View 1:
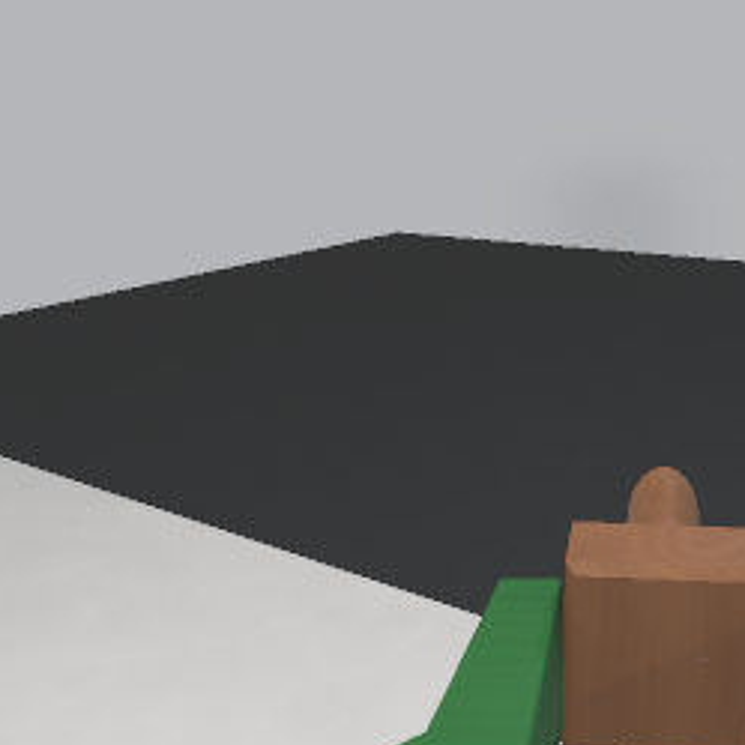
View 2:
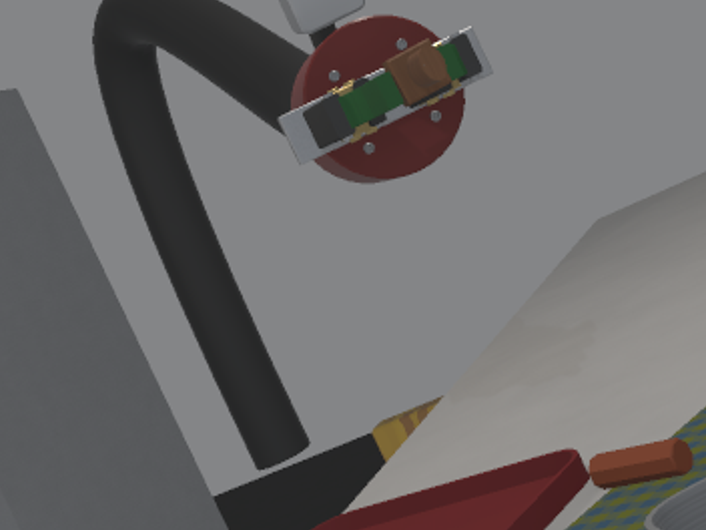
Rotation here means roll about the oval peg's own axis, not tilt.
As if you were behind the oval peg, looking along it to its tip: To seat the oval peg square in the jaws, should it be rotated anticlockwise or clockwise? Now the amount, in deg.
Anticlockwise, 3.2°
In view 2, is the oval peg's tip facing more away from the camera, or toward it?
Toward
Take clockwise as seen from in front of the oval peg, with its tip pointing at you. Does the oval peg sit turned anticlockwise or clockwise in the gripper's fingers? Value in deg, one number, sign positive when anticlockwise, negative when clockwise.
3.2
